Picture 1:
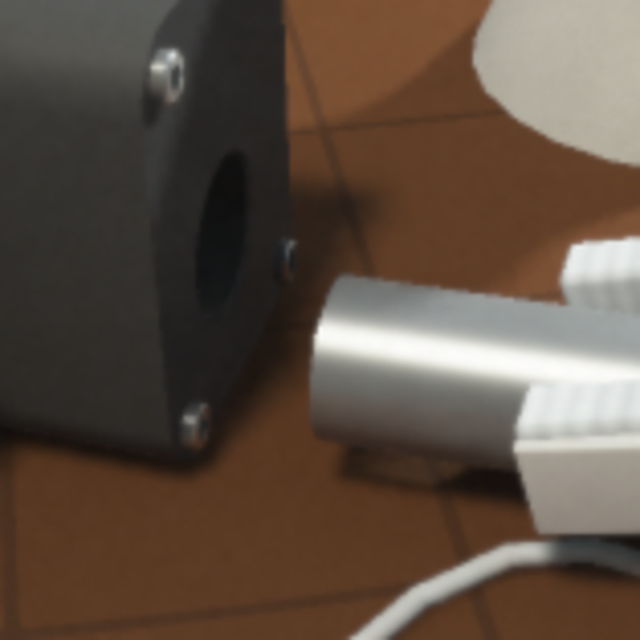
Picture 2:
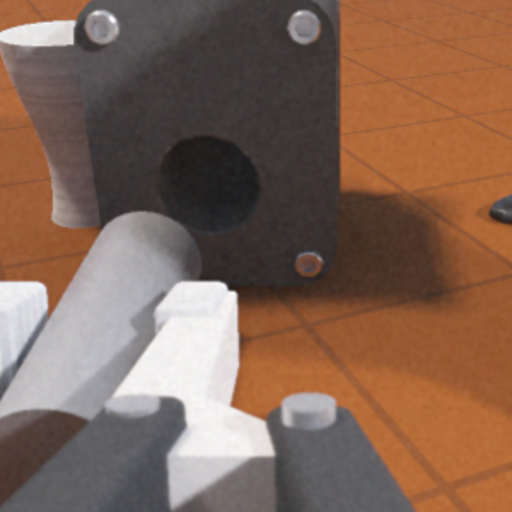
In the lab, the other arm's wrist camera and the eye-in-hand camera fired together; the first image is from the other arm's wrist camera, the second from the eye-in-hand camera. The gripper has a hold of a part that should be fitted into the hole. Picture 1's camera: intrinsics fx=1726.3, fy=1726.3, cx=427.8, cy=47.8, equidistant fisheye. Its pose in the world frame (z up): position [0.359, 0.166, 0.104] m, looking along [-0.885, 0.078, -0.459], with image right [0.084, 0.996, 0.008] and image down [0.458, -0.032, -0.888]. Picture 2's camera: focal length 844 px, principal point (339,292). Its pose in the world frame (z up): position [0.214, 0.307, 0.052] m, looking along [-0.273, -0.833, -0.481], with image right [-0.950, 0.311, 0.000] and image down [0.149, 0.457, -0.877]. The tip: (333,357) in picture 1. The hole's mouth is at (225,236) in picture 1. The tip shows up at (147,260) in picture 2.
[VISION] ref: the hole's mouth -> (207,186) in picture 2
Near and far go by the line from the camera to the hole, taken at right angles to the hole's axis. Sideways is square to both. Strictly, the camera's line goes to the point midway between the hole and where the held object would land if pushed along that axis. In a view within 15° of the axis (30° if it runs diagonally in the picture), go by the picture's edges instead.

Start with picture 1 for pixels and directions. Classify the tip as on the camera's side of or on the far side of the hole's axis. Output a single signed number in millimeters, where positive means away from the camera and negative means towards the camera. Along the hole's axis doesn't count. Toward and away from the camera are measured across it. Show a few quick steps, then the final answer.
Picture 1: tip at (333,357), hole at (225,236)
Picture 2: tip at (147,260), hole at (207,186)
Let g be the gap along the axis, d the offset away from picture 1's camera, and s the offset downward in picture 1
s ≈ 11.8 mm
In picture 1 it looks 13.8 mm out along the axis: 0.95 g + 0.3 d - 0.01 s = 13.8
In picture 2 it looks -5.3 mm across the axis (right is positive): 0.97 d - 0.24 s = -5.3
Solving: g = 15.5 mm, d = -2.5 mm
Answer: -2.5

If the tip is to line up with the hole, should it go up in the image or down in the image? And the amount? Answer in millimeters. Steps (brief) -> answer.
Tip at (333,357), hole at (225,236)
Gap along the axis ≈ 15.4 mm
Pushed straight in, it lands at (204,336)
Its miss has a component of 102.6 px down in the image
Scale that way ≈ 8.66 px/mm
Offset = 102.6 / 8.66 = 11.8 mm
Answer: Up, 11.8 mm
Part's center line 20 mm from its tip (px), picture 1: (508,384)
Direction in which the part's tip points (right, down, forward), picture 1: [-0.97, -0.11, 0.20]
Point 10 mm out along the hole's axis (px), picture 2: (200,207)
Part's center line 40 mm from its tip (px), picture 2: (89,393)
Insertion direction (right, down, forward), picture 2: [0.00, -0.48, 0.88]
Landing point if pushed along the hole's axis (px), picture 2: (163,225)

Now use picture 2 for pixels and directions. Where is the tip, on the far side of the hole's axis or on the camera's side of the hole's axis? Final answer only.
Far side
